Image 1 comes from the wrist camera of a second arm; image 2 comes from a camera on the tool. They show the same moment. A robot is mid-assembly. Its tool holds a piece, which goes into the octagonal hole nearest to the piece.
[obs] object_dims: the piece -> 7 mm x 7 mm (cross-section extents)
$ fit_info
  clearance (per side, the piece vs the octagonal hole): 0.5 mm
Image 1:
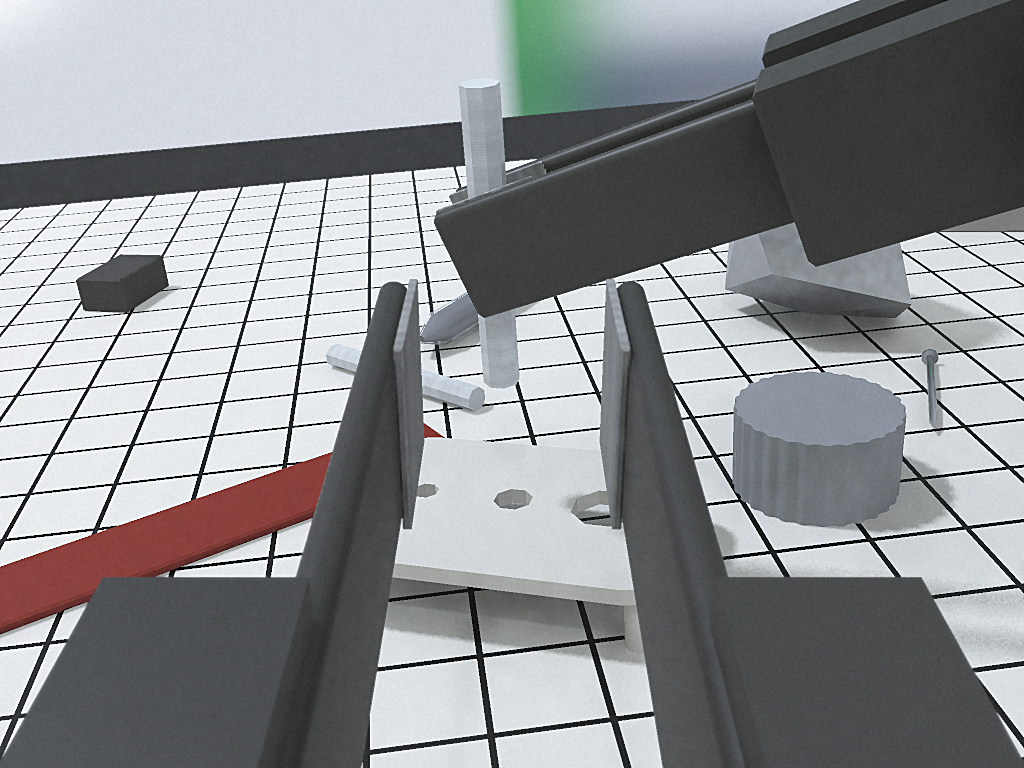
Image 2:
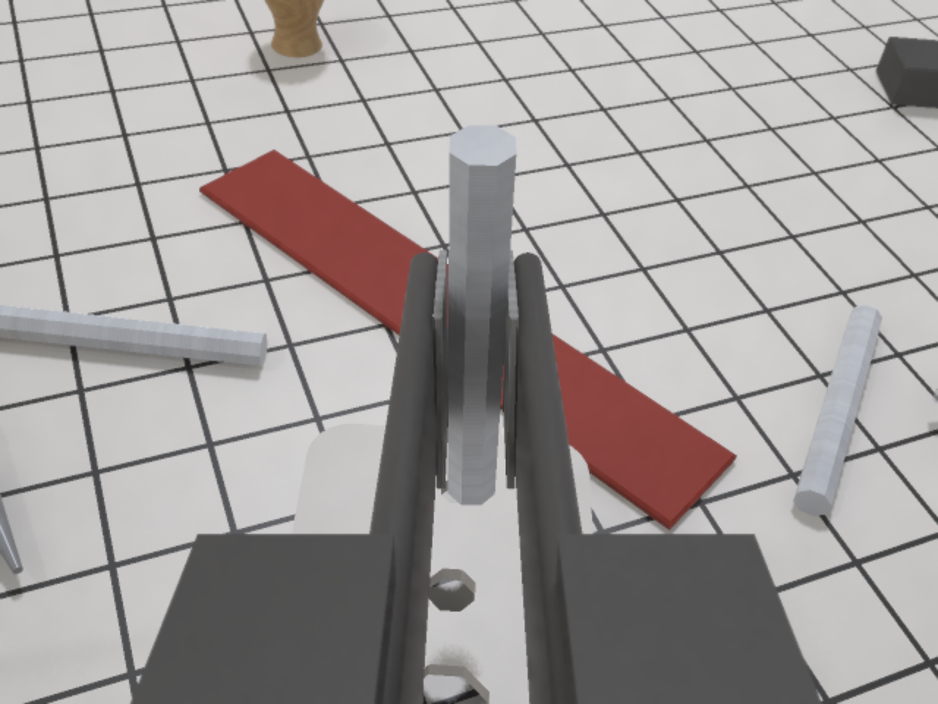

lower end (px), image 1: (501, 380)
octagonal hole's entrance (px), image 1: (513, 499)
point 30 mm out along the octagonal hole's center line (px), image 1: (503, 374)
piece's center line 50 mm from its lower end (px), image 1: (483, 144)
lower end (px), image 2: (471, 485)
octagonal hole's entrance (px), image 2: (451, 589)
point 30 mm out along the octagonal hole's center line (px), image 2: (463, 481)
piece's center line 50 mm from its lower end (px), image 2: (480, 227)
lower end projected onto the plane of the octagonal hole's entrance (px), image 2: (458, 585)
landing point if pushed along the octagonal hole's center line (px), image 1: (510, 495)
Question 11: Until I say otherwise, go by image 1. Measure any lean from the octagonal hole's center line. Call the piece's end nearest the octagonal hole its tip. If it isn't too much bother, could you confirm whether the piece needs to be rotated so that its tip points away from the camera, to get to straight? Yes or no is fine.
No
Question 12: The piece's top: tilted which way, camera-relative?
Toward the camera.
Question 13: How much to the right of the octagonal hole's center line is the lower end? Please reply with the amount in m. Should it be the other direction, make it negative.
0.000
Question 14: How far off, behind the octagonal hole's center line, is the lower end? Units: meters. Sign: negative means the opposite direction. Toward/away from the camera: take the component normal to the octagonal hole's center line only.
0.001
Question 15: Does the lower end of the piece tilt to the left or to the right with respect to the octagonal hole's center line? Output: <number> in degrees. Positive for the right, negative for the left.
0
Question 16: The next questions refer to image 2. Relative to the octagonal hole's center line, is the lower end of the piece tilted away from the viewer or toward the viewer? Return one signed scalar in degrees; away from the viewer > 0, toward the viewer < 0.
1
